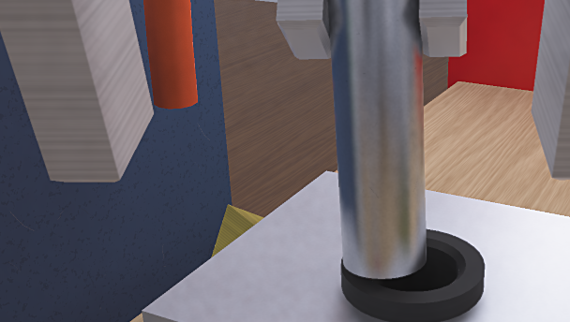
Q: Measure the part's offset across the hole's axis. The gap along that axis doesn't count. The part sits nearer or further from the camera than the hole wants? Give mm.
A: Nearer, 4.3 mm.

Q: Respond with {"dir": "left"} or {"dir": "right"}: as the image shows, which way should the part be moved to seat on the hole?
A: {"dir": "right"}

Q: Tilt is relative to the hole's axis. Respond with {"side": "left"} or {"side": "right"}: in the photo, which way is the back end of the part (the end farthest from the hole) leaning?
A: {"side": "left"}

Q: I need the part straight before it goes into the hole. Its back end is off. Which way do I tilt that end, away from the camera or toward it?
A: Toward the camera.

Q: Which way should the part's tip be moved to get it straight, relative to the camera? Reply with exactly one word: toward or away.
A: away
